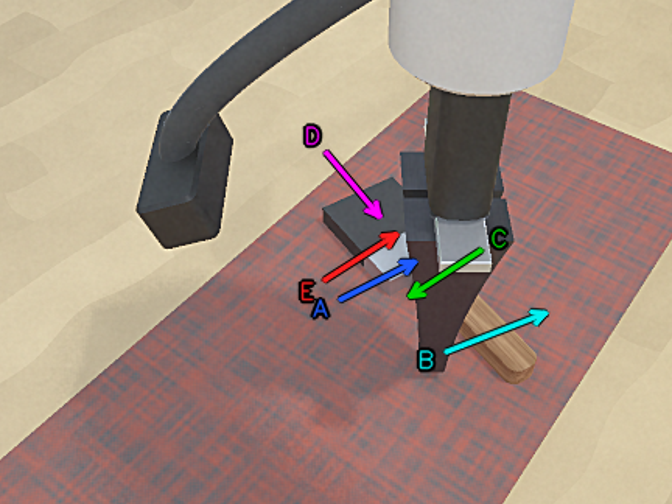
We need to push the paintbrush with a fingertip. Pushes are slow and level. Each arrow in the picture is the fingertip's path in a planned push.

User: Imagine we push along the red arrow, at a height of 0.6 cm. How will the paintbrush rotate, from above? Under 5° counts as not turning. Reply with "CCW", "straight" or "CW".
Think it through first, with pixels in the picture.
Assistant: The push goes from (324, 279) to (396, 234).
In the picture, it goes mostly right.
The center of mass is at (418, 260).
The push's line passes above the center of mass.
Pushing right, above the center of mass, turns it clockwise.
Answer: CW
